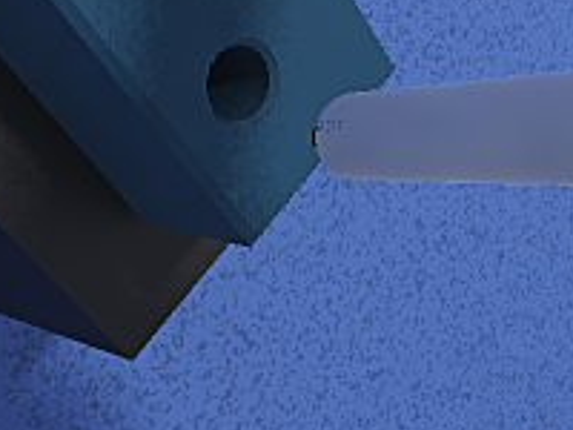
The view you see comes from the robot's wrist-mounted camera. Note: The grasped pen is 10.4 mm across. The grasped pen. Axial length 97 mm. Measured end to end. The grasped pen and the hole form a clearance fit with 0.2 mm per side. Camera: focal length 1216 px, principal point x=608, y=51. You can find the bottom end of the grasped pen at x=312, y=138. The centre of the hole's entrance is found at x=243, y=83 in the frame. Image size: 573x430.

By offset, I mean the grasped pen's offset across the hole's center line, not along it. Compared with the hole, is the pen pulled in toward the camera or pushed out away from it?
Pulled in
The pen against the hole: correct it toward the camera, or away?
away
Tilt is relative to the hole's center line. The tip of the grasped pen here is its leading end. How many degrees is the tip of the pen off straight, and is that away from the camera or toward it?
19.1°, away from the camera
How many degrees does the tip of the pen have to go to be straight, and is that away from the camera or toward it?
19.1°, toward the camera
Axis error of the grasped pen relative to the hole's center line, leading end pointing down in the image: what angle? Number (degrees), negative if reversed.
5.3
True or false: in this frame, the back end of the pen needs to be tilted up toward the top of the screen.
False
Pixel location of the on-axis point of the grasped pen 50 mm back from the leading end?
x=533, y=129
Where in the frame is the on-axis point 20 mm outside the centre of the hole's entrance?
x=343, y=97
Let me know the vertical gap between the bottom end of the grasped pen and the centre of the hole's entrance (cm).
2.07 cm
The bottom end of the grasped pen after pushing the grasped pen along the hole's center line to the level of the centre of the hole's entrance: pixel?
x=207, y=121
